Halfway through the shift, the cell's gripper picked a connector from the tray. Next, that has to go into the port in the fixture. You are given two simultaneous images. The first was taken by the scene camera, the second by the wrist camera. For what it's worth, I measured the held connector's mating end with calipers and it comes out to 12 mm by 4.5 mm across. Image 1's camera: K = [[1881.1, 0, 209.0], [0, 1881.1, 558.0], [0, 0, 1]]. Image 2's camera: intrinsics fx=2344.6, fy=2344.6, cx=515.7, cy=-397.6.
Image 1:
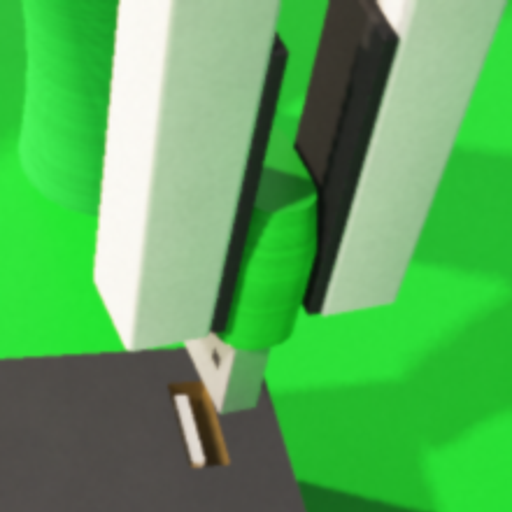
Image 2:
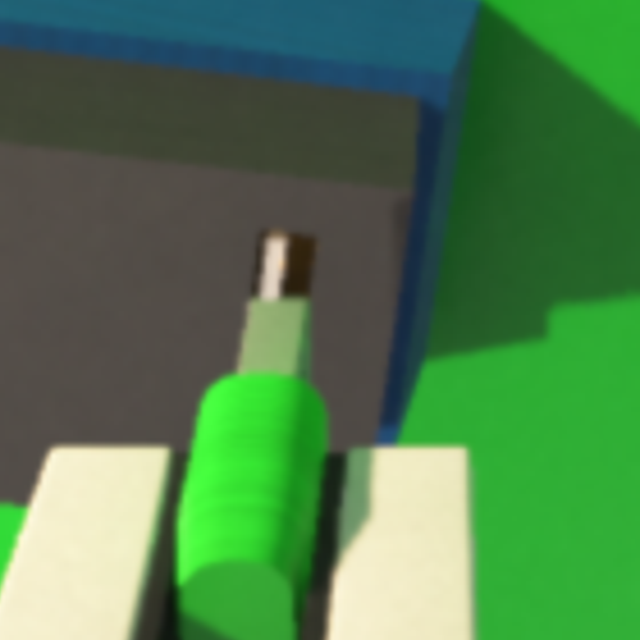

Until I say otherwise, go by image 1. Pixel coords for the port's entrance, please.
[198, 423]

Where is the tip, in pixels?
[218, 371]

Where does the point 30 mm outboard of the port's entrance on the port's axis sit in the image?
[247, 241]

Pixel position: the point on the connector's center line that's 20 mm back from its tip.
[248, 242]

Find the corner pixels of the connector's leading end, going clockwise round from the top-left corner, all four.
[180, 336], [217, 329], [256, 408], [219, 415]

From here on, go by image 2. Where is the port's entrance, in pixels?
[280, 296]

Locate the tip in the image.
[282, 362]

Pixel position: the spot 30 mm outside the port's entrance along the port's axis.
[244, 557]

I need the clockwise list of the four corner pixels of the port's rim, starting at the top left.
[259, 229], [318, 236], [301, 361], [243, 354]

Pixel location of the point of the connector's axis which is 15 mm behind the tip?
[262, 488]

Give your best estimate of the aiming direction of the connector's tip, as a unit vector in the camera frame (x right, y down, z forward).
[0.00, -0.30, 0.95]

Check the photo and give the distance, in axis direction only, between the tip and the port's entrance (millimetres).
8.8

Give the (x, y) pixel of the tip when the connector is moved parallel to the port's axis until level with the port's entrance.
[291, 294]

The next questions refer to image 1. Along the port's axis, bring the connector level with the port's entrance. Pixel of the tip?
[204, 421]

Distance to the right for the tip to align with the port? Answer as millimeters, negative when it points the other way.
-0.7

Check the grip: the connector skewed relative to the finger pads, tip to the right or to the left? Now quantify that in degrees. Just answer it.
0°

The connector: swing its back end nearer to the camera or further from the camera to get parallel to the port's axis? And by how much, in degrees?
1° nearer

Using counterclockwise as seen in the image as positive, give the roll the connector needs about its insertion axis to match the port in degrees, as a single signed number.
-8

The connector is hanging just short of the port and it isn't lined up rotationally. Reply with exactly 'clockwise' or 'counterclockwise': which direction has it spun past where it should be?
counterclockwise

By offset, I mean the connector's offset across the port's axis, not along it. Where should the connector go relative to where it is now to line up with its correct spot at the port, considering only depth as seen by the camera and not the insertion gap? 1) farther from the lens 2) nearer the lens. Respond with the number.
2

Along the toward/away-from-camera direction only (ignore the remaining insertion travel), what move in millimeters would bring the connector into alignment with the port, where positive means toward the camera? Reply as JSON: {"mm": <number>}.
{"mm": 0.6}

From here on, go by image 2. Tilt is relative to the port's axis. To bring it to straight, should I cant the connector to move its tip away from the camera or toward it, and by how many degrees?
Tip toward the camera, 2°

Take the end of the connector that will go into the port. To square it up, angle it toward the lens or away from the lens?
Toward the lens
